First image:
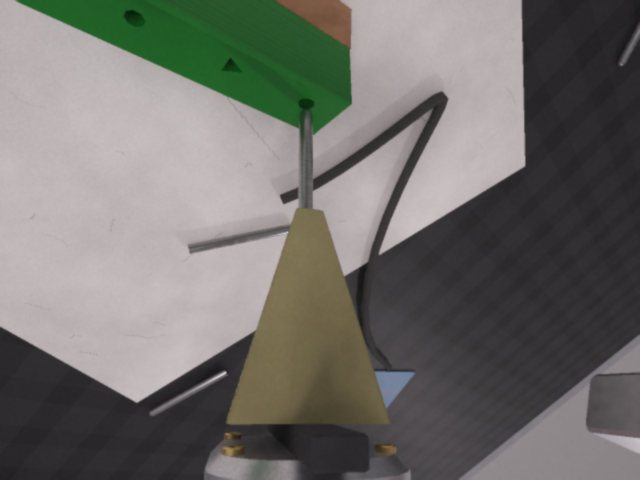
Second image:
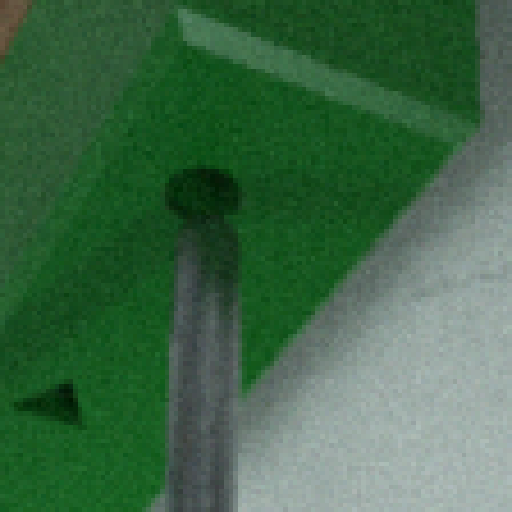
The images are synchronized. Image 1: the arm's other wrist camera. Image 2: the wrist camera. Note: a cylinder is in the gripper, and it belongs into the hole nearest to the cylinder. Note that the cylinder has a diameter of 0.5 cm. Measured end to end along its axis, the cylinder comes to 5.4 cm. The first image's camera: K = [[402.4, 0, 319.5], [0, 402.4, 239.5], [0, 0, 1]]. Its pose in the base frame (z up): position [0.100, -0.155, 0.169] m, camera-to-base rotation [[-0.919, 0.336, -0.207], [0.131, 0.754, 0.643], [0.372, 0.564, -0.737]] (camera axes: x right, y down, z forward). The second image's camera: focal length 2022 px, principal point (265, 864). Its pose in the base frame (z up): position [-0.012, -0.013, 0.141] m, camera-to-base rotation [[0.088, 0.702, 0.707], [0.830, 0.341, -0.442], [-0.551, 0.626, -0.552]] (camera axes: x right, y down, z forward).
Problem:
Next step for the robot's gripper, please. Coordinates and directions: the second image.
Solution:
It's lined up and straight, so guide it straight in.
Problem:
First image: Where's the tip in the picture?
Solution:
(305, 110)
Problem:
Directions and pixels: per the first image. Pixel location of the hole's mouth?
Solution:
(306, 104)
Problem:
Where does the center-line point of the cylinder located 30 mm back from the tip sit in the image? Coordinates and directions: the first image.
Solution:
(305, 183)
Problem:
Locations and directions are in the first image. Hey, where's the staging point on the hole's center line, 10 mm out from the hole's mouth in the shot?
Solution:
(305, 127)
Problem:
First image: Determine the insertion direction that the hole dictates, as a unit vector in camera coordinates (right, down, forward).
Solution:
[0.00, -0.93, 0.36]
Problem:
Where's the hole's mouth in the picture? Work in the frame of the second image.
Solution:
(203, 196)
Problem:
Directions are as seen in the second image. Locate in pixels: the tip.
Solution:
(208, 222)
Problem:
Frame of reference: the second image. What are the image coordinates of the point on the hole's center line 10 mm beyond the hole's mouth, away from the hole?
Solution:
(200, 309)
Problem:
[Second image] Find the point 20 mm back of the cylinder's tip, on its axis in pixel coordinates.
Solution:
(202, 455)
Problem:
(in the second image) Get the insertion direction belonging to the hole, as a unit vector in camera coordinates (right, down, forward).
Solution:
[0.01, -0.93, 0.37]
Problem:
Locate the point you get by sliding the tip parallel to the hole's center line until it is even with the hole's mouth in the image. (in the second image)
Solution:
(208, 196)
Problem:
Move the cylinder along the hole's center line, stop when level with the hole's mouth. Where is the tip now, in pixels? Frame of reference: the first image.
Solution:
(306, 104)
